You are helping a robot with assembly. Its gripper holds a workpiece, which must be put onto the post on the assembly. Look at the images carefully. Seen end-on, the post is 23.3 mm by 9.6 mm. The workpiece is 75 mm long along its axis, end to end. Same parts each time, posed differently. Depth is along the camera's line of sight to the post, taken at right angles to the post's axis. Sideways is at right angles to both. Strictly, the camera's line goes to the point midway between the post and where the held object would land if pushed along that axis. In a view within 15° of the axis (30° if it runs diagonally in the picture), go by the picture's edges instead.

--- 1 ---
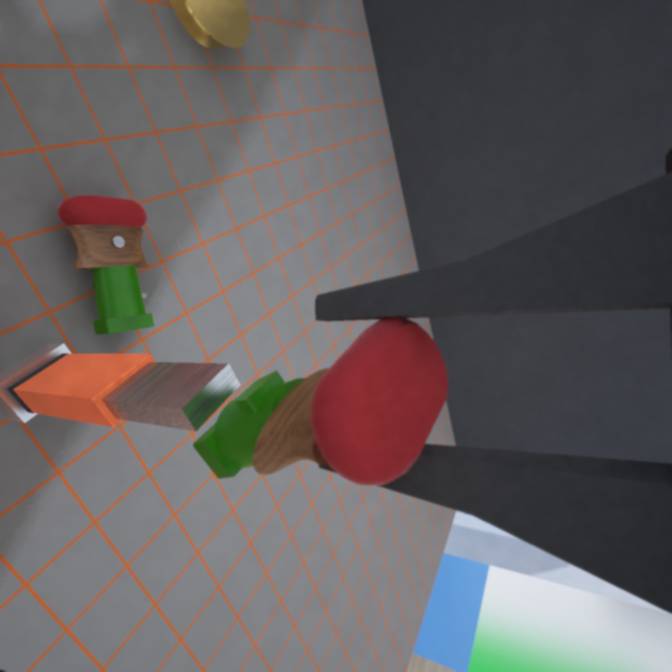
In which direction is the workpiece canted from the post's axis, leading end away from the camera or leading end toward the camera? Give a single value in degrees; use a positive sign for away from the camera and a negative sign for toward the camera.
14
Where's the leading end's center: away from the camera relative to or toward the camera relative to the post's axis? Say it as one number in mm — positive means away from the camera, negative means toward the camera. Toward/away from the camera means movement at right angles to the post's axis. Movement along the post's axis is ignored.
9.9
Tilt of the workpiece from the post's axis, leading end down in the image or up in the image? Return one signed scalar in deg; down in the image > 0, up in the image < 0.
13
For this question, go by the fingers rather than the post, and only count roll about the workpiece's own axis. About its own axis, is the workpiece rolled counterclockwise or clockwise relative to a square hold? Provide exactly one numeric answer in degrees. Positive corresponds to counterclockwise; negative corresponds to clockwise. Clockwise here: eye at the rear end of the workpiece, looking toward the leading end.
31
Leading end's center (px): (235, 433)
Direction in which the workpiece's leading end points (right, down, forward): [-0.69, 0.30, 0.66]

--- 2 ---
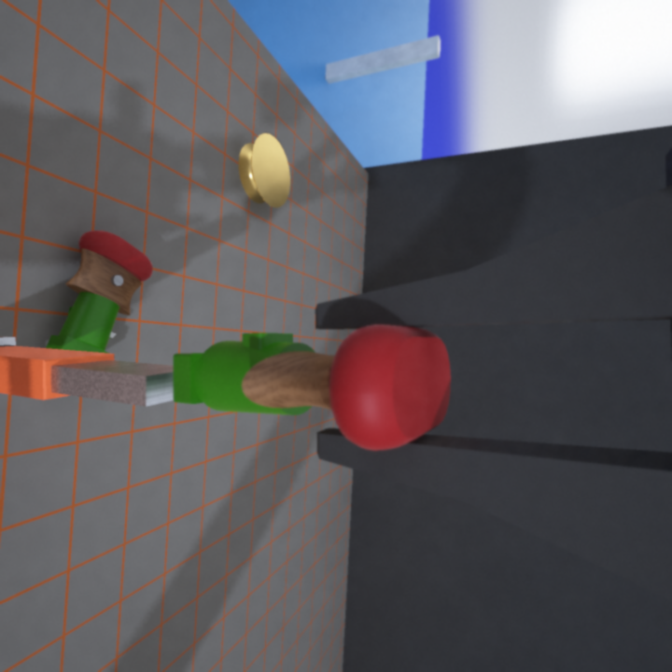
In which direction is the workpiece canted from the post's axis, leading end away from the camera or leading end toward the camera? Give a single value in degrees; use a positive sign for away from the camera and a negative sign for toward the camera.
9
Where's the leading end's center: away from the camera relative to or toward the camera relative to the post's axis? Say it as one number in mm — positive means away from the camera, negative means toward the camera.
2.2
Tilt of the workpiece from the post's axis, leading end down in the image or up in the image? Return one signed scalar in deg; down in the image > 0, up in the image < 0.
2
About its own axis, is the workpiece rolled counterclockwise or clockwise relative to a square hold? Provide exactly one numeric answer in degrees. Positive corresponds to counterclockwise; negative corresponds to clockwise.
0
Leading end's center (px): (210, 374)
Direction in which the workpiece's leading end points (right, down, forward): [-0.84, 0.02, 0.54]

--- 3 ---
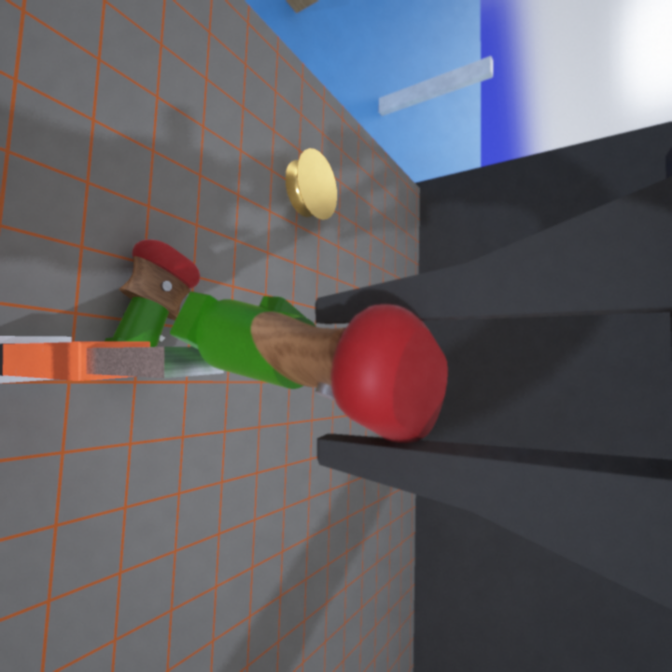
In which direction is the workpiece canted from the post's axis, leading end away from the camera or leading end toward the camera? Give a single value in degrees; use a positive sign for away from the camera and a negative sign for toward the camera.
-1
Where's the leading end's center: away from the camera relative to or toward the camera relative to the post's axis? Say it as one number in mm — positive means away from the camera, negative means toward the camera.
3.1
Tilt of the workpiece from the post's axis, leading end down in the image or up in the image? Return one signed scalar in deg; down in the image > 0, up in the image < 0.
-12
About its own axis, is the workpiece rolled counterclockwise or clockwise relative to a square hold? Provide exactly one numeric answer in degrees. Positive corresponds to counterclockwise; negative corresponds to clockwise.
-23
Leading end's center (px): (211, 330)
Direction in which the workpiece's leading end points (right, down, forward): [-0.83, -0.18, 0.53]

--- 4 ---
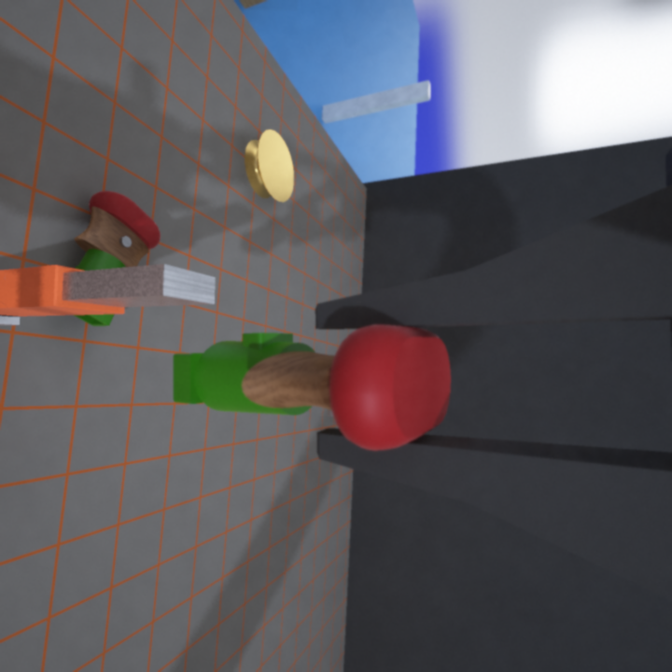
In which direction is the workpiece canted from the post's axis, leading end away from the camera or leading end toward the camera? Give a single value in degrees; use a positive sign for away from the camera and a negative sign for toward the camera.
9
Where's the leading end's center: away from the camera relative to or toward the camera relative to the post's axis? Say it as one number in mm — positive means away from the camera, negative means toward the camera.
2.7
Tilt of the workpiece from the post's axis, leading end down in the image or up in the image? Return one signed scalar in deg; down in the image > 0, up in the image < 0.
2
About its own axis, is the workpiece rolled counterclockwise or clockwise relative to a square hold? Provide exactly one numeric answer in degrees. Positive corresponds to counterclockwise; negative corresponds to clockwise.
0
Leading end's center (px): (210, 374)
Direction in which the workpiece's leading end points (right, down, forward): [-0.84, 0.02, 0.54]

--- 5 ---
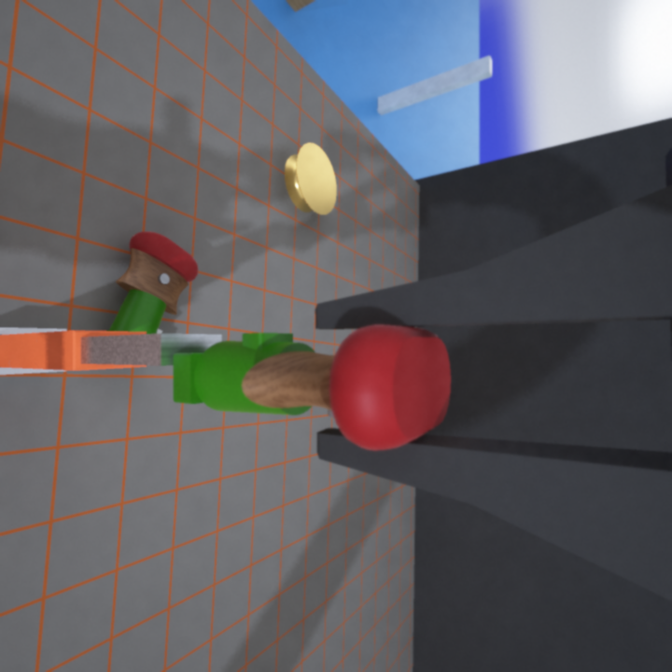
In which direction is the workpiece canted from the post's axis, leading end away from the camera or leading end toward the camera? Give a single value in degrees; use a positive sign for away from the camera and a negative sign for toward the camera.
0
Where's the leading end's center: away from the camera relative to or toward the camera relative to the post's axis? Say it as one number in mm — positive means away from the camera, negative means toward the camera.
6.6
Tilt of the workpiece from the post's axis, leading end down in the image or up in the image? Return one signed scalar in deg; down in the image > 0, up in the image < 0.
0
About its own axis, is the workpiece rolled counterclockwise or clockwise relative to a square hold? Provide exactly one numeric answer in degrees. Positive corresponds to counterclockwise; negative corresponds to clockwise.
0
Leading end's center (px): (210, 374)
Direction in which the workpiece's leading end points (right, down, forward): [-0.84, 0.02, 0.54]

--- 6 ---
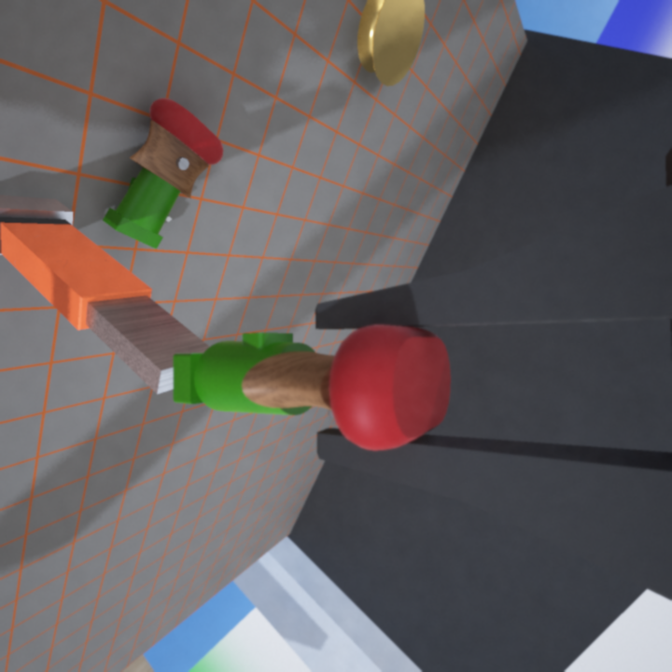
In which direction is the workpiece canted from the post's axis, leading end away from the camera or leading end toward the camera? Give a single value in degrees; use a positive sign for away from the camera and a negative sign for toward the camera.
22
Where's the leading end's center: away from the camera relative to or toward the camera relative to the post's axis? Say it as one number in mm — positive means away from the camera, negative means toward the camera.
-3.9
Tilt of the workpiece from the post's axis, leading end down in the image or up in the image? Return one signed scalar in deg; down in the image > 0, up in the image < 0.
24
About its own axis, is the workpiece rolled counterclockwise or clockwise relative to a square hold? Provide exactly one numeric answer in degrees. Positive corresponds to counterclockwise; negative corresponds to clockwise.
0
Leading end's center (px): (210, 374)
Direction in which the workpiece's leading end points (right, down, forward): [-0.84, 0.02, 0.54]

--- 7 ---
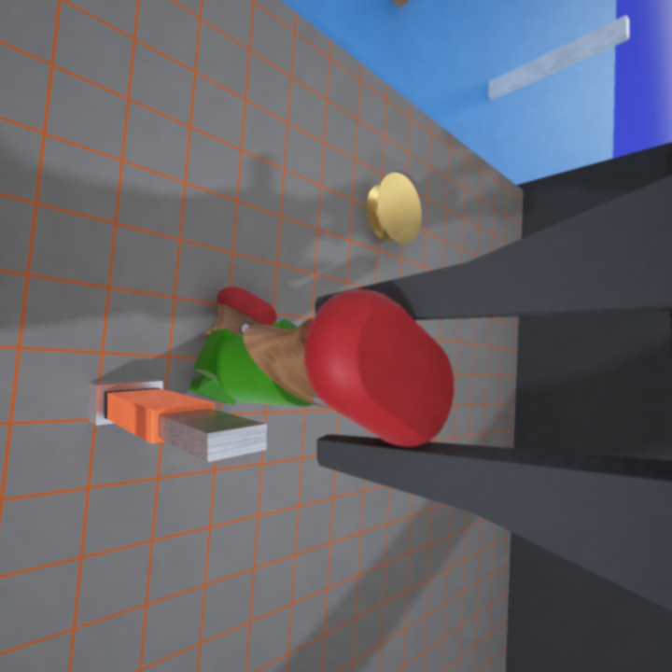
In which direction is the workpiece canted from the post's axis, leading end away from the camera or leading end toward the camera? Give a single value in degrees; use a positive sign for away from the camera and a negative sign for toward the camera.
-1
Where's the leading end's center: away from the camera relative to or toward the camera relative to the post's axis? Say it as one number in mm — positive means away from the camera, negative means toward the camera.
-9.9
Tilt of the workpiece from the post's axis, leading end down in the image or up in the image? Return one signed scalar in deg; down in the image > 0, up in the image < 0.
2
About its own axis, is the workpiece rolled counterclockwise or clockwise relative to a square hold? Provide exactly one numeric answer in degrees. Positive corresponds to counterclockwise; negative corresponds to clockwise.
-29
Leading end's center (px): (236, 367)
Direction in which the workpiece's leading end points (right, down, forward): [-0.70, 0.04, 0.72]

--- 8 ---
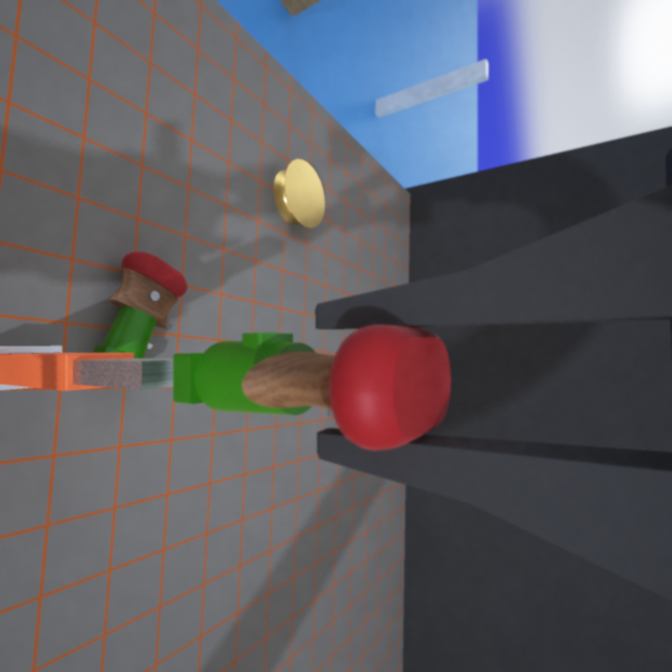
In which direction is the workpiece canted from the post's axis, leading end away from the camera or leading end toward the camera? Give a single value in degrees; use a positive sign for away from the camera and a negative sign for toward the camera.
0
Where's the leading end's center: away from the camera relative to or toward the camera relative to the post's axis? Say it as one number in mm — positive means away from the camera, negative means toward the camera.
0.0
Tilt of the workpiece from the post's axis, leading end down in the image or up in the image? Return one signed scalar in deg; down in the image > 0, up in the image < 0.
0
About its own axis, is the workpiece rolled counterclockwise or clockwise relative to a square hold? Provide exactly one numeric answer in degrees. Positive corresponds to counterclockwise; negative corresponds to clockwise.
0
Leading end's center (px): (210, 374)
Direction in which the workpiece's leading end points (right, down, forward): [-0.84, 0.02, 0.54]
